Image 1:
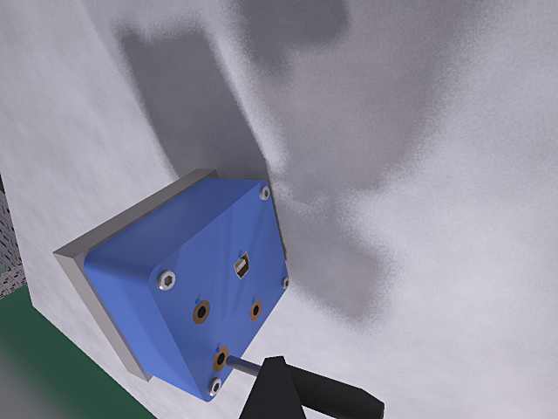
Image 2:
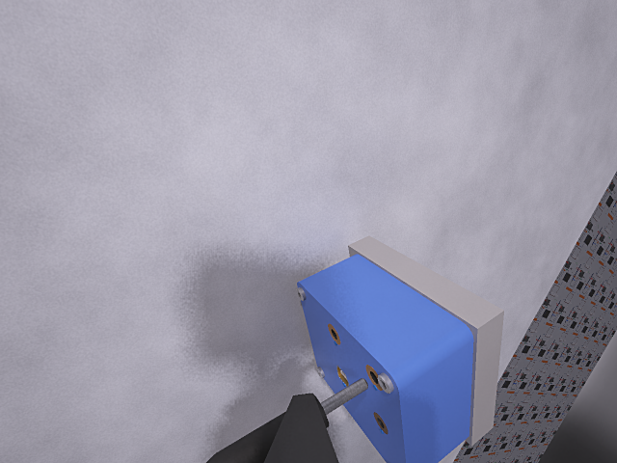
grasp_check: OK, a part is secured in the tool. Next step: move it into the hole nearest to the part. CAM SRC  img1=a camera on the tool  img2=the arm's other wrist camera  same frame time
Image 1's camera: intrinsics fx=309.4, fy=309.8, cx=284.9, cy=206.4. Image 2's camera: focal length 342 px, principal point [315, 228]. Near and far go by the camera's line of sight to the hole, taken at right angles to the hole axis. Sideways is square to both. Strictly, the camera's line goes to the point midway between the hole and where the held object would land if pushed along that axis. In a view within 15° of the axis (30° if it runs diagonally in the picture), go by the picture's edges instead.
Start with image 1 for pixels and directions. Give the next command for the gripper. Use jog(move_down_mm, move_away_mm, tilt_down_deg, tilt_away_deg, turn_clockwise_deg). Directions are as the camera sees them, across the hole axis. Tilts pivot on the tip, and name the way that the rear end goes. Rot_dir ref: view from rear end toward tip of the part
jog(0.5, 0.1, 1, -1, 0)
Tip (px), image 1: [228, 360]
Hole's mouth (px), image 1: [220, 358]
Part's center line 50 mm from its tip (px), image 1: [353, 405]
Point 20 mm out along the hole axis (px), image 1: [263, 375]
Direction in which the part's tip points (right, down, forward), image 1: [-0.89, -0.06, 0.46]
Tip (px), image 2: [365, 382]
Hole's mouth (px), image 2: [374, 377]
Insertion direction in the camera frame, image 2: [0.86, -0.36, 0.37]
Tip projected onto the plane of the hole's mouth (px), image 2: [373, 377]
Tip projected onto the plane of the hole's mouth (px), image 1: [221, 357]
